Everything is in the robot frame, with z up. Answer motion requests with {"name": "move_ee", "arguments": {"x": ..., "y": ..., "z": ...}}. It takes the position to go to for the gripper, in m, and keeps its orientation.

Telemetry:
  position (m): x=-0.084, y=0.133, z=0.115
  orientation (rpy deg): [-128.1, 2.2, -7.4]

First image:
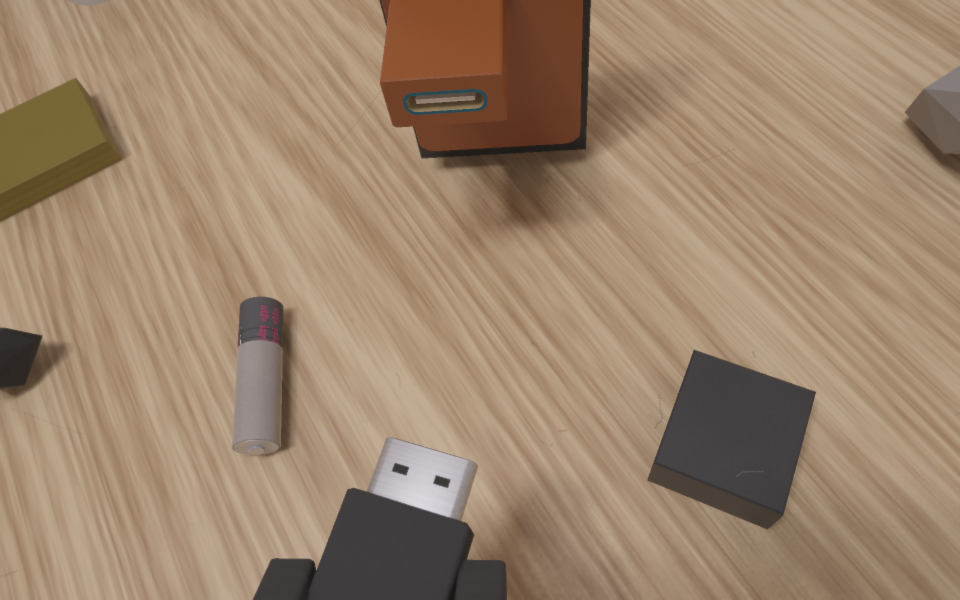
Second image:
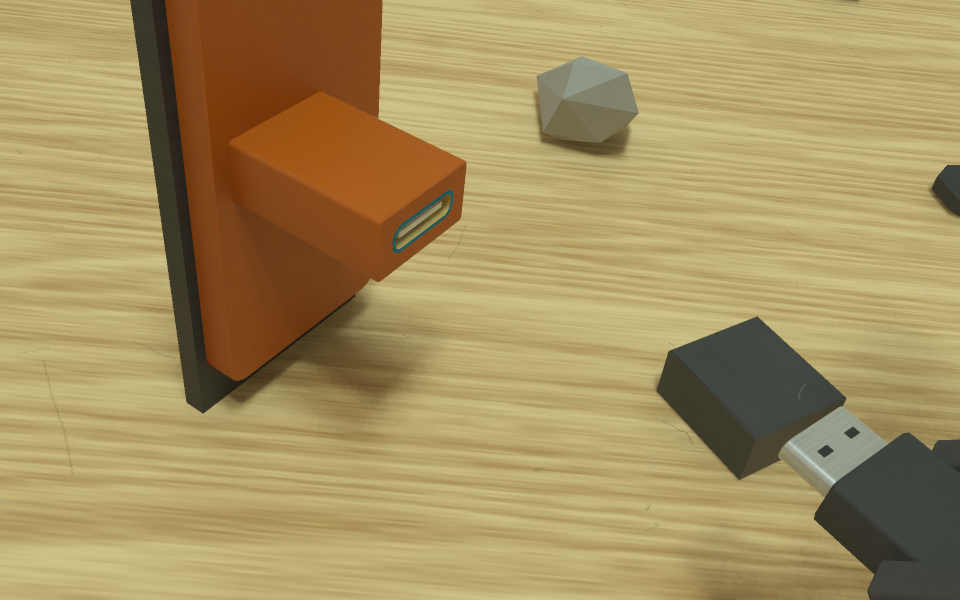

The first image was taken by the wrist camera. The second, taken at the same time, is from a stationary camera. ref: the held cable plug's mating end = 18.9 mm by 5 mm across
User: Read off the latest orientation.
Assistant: [-128.1, 2.2, -7.4]
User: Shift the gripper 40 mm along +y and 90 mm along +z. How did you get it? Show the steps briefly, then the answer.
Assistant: Now at x=-0.084, y=0.133, z=0.115
Move by x=0.000, y=0.040, z=0.090
x: -0.084 + 0.000 = -0.084
y: 0.133 + 0.040 = 0.173
z: 0.115 + 0.090 = 0.205
So: {"name": "move_ee", "arguments": {"x": -0.084, "y": 0.173, "z": 0.205}}
